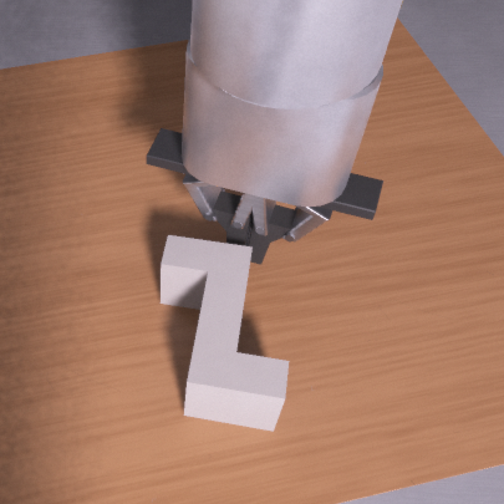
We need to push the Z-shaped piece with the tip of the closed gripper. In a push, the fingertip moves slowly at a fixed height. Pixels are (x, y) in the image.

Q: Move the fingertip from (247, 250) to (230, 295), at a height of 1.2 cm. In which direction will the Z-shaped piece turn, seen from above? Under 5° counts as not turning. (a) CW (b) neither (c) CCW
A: b
